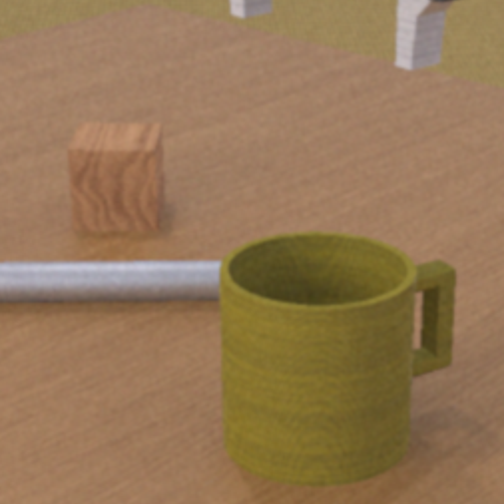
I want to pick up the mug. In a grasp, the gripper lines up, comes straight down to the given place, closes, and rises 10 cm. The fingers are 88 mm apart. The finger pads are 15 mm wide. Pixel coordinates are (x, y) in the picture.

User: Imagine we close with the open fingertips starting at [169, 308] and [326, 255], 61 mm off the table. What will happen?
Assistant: It slips out as the fingers close.
